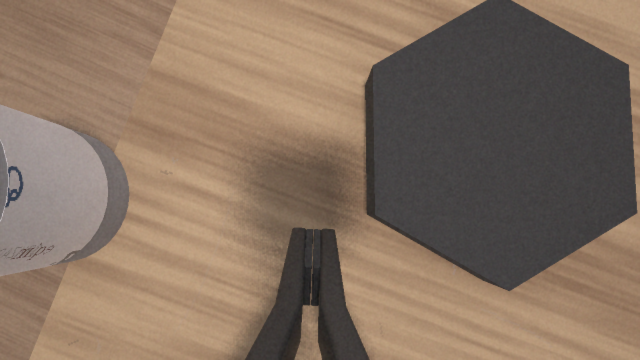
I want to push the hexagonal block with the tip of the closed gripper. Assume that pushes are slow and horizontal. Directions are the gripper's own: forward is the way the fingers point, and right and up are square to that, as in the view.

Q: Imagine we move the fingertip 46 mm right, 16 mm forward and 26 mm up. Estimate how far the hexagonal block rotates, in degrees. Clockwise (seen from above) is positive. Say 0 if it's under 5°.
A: 0
